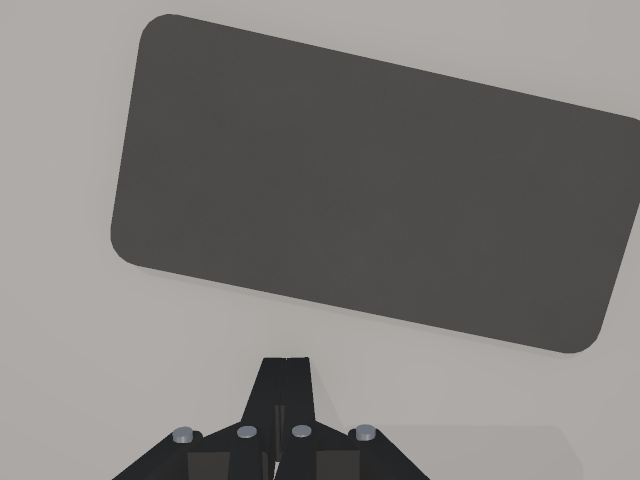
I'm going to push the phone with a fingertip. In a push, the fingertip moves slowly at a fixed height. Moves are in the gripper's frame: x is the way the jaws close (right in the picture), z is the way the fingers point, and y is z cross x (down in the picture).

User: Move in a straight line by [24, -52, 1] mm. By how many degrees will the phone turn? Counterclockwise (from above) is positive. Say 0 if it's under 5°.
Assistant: 0

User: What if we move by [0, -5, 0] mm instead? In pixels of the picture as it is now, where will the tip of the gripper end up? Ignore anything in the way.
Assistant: [286, 368]

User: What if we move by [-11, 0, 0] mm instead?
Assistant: [252, 381]

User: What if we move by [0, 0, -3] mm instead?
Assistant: [286, 384]

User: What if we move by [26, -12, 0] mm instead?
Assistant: [365, 345]
